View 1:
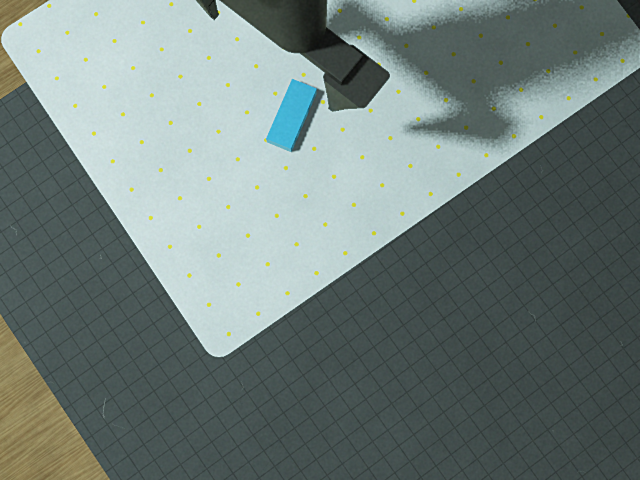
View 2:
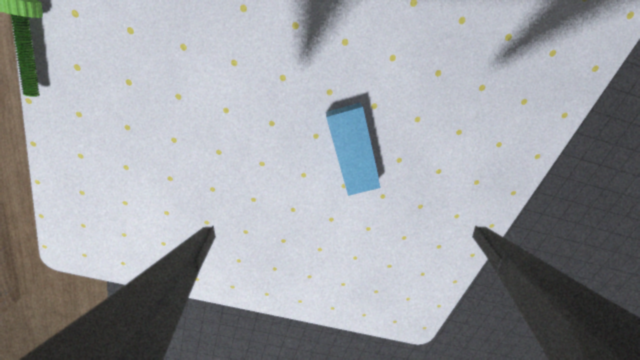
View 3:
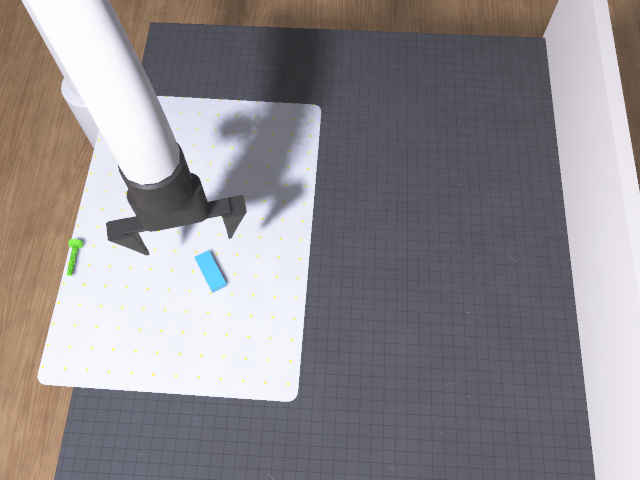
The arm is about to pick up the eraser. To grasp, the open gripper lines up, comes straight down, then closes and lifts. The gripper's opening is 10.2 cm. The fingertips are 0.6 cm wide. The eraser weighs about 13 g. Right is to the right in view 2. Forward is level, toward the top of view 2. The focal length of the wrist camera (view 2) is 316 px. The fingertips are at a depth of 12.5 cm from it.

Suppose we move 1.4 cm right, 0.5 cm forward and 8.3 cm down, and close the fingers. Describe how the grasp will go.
The fingers miss it, and close on air.

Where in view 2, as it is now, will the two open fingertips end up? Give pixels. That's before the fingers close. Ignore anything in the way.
(274, 146) and (438, 146)

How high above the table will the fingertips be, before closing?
1.5 cm

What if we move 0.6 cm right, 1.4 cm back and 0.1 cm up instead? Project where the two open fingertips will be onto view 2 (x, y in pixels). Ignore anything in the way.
(234, 259) and (481, 259)

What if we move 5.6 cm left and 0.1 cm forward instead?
(71, 229) and (330, 229)

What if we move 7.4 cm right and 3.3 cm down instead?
(386, 191) and (595, 191)

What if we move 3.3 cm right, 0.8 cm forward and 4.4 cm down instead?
(302, 167) and (503, 167)
